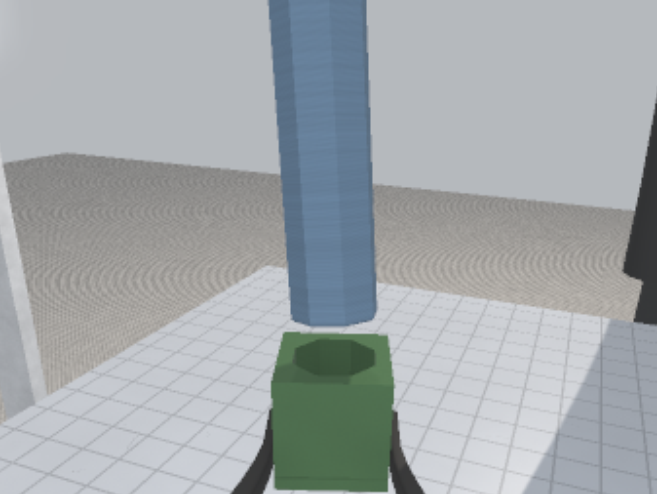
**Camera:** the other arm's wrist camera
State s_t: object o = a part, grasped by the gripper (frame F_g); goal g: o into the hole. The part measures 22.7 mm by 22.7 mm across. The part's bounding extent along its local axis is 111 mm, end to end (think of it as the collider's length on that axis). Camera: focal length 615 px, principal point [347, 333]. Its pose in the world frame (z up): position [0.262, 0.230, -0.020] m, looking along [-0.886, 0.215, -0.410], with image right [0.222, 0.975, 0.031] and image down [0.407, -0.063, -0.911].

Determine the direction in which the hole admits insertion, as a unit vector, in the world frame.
[0.00, 0.01, -1.00]
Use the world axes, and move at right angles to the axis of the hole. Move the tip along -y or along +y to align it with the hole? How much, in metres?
0.0005 m +y
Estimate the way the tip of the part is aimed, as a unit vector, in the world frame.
[0.17, 0.04, -0.98]
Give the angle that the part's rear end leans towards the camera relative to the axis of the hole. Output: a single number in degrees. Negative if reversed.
-9
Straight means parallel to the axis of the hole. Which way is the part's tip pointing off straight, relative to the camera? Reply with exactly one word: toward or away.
toward
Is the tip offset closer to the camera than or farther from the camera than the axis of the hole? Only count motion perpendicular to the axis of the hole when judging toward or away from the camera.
closer
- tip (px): [335, 317]
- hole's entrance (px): [334, 356]
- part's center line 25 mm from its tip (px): [330, 226]
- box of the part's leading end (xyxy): [295, 308, 374, 327]
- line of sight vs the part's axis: 77°
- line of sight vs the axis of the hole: 64°
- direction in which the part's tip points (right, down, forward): [0.05, 0.96, 0.26]
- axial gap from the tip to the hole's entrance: 0.0134 m
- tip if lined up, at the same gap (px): [335, 313]
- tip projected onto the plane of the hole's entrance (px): [334, 360]
